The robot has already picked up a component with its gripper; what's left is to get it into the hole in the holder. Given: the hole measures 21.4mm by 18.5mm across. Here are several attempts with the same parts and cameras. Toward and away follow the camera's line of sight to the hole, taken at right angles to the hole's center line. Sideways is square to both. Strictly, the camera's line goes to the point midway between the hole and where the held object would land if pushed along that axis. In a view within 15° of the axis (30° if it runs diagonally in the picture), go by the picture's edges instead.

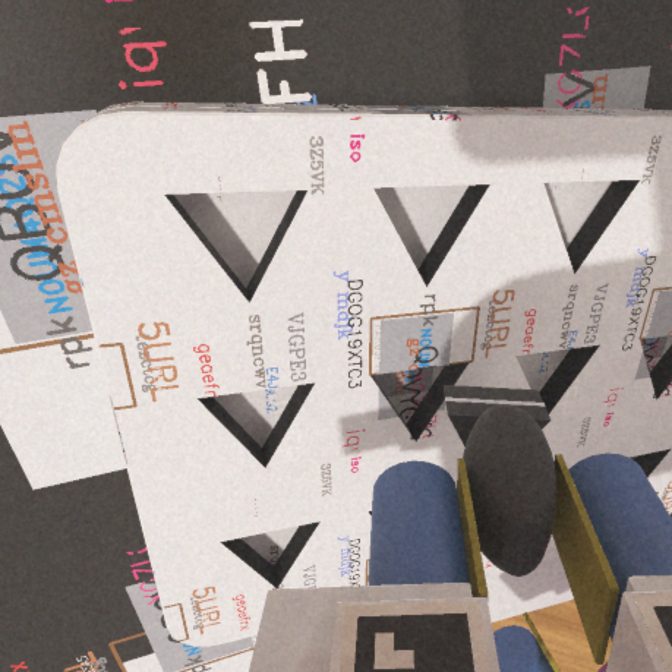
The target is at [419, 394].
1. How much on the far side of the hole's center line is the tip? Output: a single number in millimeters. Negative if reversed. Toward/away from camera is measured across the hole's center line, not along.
6.7
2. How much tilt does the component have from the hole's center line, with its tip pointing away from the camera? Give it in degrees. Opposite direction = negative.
11
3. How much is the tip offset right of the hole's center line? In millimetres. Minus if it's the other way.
9.2
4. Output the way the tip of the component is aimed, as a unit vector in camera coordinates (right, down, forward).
[-0.01, -0.46, 0.89]

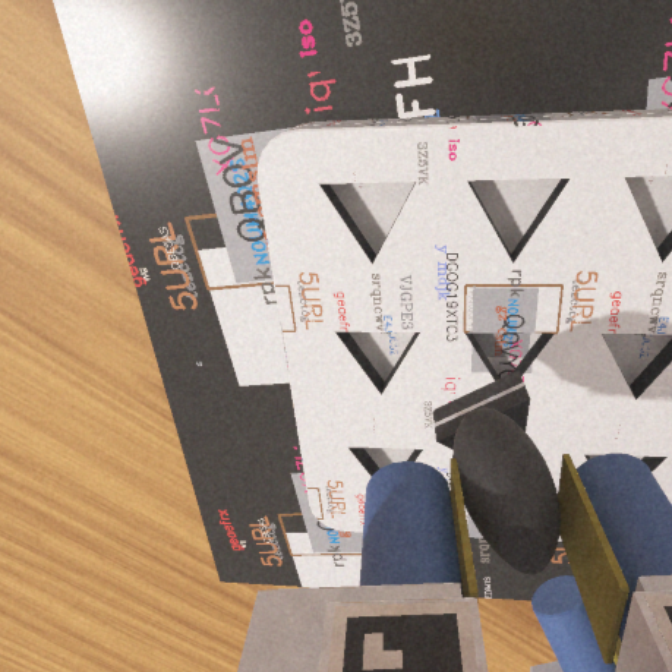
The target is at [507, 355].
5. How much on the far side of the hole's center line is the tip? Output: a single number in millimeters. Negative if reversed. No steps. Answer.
-3.6
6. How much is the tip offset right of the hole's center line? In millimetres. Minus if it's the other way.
-5.9
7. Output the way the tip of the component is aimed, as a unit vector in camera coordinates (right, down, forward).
[-0.01, -0.46, 0.89]

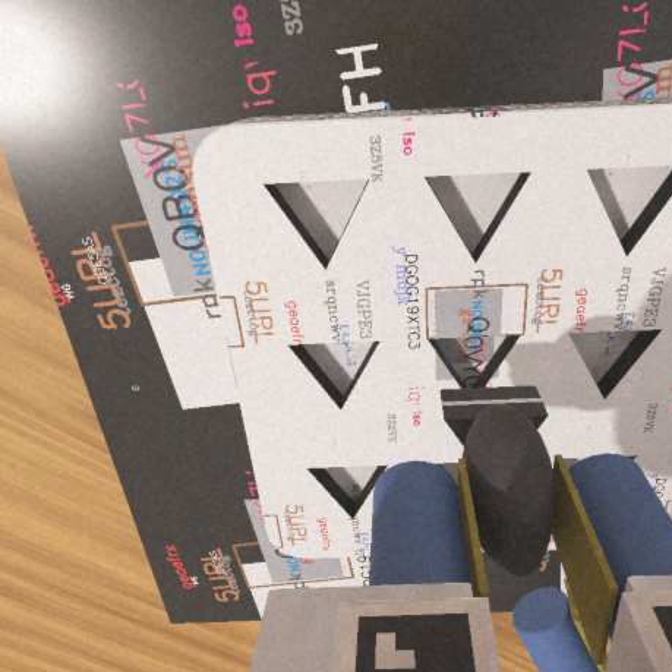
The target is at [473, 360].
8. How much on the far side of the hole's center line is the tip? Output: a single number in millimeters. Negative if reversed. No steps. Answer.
0.0
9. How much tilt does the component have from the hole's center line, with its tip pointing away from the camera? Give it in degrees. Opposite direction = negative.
0
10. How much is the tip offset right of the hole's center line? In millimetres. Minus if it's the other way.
0.0
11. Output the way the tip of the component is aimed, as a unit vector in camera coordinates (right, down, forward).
[-0.01, -0.46, 0.89]

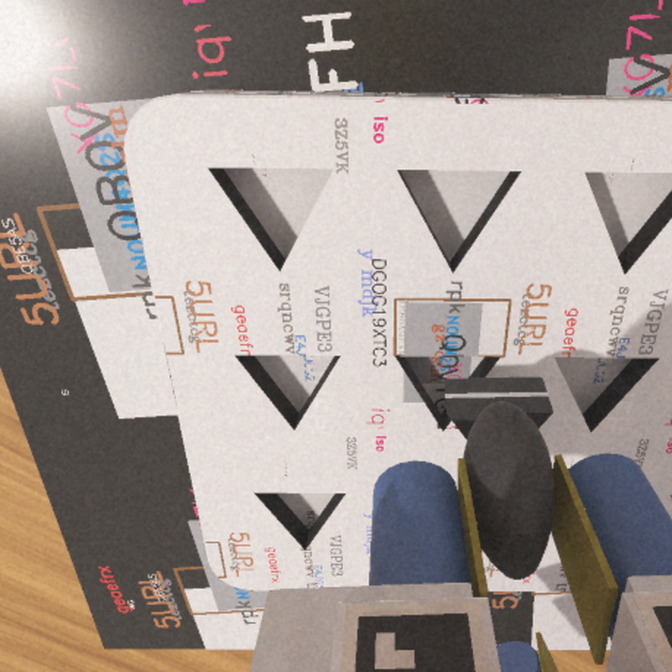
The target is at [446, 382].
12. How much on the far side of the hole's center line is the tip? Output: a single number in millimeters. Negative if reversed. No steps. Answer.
2.7
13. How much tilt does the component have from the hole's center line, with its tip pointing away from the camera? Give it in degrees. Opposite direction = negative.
-6
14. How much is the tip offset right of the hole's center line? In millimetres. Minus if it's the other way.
8.2
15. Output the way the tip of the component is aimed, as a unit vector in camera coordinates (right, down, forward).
[0.03, -0.56, 0.83]

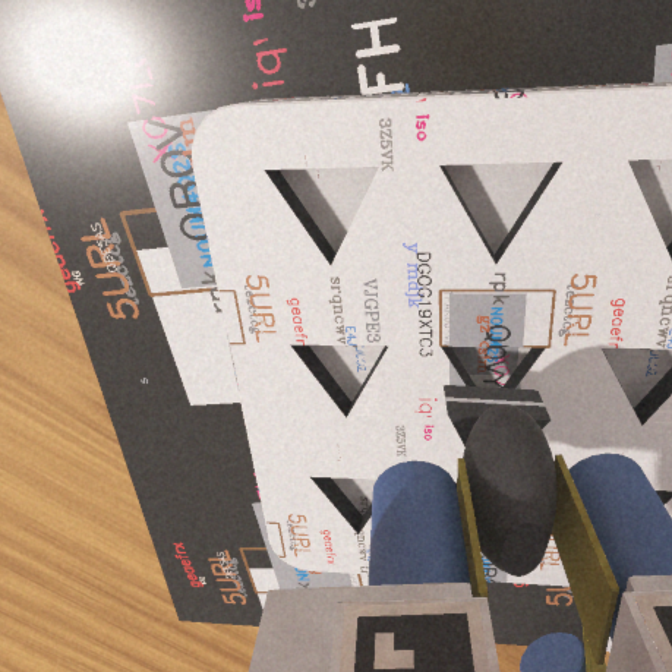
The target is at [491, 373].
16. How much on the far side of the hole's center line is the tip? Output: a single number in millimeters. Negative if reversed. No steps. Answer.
3.8
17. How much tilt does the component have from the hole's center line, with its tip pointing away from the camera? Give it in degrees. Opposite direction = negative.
-1
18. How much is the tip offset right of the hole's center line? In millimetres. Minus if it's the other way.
-1.6
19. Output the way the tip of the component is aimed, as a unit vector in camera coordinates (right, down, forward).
[-0.01, -0.46, 0.89]

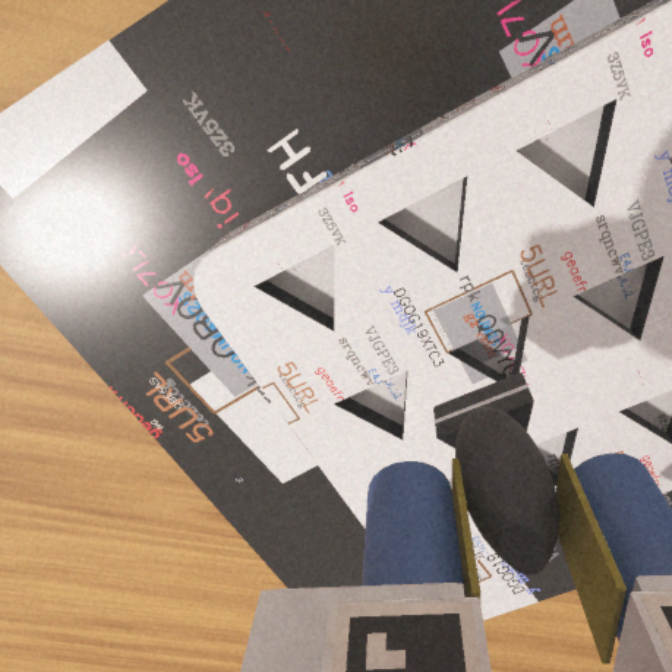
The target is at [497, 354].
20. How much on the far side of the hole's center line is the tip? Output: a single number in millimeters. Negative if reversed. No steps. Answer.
-3.6
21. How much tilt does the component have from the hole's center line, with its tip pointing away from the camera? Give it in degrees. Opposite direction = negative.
0
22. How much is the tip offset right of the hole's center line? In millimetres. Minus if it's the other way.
-5.8
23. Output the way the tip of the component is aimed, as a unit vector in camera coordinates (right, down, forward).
[-0.01, -0.46, 0.89]

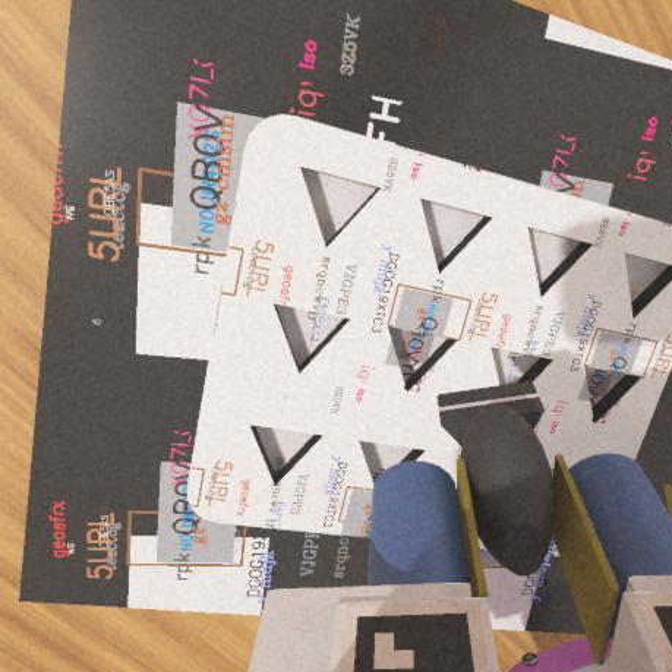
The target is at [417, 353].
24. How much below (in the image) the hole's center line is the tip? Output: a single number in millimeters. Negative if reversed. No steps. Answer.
-4.6
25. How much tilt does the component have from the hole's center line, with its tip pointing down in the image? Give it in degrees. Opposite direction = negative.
-10
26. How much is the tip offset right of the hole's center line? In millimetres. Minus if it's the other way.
2.2
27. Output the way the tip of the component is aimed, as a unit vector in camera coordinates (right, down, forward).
[-0.01, -0.46, 0.89]

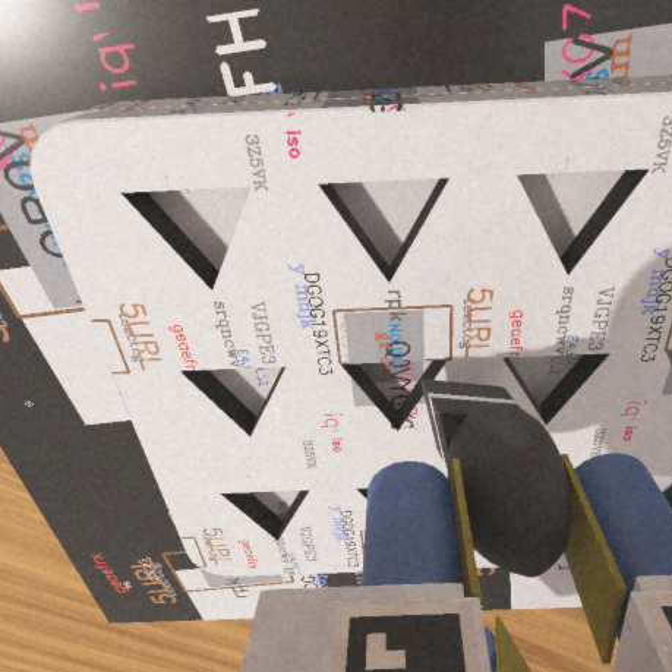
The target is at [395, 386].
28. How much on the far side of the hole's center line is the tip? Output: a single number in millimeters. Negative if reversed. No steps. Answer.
1.4
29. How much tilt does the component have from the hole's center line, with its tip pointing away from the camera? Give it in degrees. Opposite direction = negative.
0
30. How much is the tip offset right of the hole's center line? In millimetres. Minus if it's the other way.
11.2
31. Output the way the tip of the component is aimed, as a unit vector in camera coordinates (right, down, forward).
[-0.30, -0.52, 0.80]
